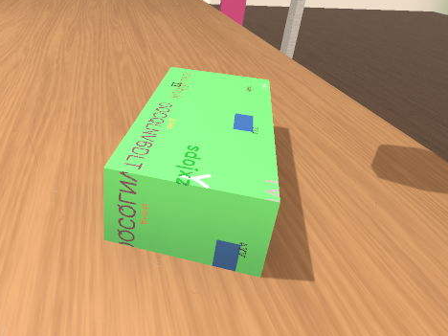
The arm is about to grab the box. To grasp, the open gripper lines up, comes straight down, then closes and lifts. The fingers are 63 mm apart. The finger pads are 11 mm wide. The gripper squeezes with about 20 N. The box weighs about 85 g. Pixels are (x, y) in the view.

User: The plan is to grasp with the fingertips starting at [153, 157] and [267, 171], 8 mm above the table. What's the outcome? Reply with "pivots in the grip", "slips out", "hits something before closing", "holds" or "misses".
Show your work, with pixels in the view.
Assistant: Way in: a finger hits the box at [154, 113].
Answer: hits something before closing
